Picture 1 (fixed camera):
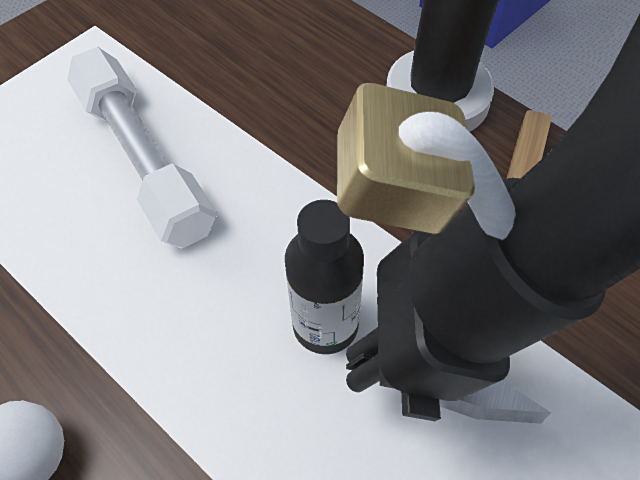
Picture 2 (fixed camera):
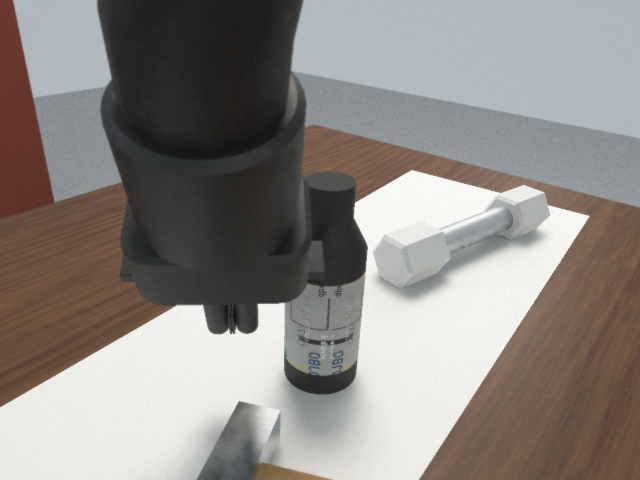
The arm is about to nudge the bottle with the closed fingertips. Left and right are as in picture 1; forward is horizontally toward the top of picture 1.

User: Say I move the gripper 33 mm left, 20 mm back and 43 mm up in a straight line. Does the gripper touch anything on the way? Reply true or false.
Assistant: false
